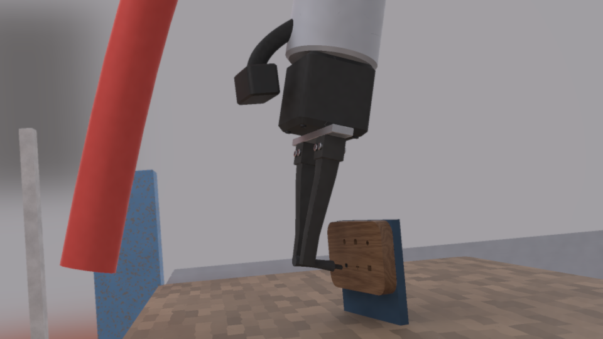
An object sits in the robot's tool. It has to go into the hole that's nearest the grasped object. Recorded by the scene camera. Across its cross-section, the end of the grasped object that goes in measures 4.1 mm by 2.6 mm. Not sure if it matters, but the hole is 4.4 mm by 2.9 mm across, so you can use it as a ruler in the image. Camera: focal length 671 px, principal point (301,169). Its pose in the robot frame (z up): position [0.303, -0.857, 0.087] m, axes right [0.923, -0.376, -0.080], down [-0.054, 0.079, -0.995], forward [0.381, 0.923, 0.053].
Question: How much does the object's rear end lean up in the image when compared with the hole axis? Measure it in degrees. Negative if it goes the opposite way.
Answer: 14
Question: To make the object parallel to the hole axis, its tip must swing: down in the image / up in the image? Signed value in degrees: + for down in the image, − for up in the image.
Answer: -14
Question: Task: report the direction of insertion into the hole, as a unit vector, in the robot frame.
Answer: [1.00, 0.00, 0.00]
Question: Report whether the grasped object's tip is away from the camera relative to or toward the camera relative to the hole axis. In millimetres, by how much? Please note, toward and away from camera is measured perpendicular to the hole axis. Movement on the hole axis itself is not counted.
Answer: Away, 1 mm
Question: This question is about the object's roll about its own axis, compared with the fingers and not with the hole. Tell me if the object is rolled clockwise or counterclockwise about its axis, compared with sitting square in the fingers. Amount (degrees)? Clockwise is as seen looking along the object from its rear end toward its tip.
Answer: Unclear from this view: probably between 101° clockwise and 16° clockwise. A closer look or another angle would help.
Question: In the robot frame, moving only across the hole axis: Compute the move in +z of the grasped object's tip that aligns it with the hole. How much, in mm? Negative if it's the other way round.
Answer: 1
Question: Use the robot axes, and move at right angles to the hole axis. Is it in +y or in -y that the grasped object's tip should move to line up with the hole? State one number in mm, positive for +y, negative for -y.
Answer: -1
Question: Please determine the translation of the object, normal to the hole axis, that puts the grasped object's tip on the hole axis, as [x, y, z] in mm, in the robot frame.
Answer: [0.0, -1.2, 1.1]
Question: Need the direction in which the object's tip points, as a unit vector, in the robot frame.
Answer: [0.97, -0.04, -0.23]
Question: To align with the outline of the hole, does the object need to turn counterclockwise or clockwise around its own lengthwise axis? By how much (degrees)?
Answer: Can't tell exactly from this view: somewhere between 1° counterclockwise and 86° counterclockwise. A closer look or another angle would help.
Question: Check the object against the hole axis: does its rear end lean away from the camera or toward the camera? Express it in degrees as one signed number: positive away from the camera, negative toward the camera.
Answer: 1
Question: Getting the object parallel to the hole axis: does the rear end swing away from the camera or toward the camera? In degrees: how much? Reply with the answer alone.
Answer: Toward, 1°
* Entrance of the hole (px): (346,265)
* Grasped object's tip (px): (341,267)
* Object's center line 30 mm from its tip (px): (305,262)
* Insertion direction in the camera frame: [0.92, -0.05, 0.38]
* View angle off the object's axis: 66°
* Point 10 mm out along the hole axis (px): (334,266)
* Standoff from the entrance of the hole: 3 mm
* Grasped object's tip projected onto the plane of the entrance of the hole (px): (345,266)
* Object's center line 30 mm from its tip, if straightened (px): (305,271)
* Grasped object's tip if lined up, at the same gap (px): (342,265)
